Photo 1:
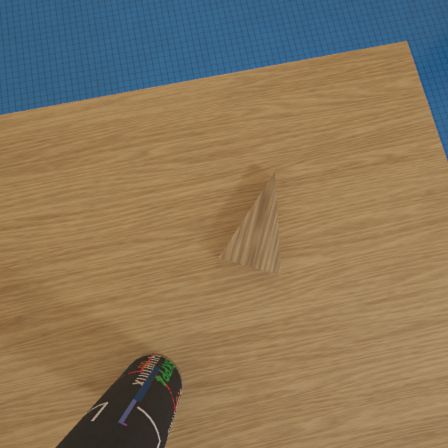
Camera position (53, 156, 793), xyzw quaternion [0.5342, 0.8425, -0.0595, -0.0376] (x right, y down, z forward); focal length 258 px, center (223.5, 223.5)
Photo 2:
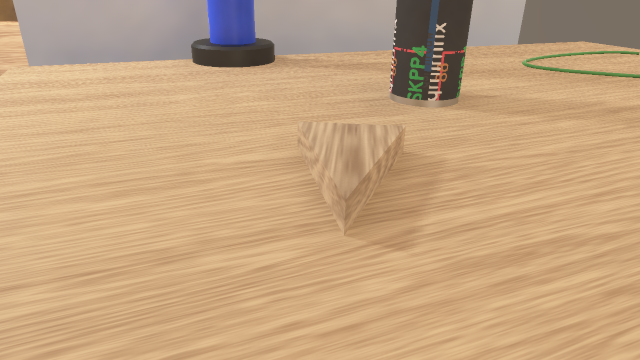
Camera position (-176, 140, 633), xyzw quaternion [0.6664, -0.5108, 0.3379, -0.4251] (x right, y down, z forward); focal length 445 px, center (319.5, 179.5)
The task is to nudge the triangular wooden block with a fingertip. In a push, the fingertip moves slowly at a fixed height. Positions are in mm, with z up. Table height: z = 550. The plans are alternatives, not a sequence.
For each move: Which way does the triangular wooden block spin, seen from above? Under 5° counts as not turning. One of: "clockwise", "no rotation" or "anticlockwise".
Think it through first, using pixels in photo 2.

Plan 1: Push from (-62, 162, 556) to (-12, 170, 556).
Center of mass: (349, 156)
Path: (338, 255) to (344, 186)
Looking along the push, its line passes 1 mm left of the center of mass.
That leaves almost no lever to turn it.
Answer: no rotation

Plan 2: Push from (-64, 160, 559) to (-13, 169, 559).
Center of mass: (349, 156)
Path: (342, 252) to (347, 181)
The line of the push goes through the center of mass.
That leaves almost no lever to turn it.
Answer: no rotation
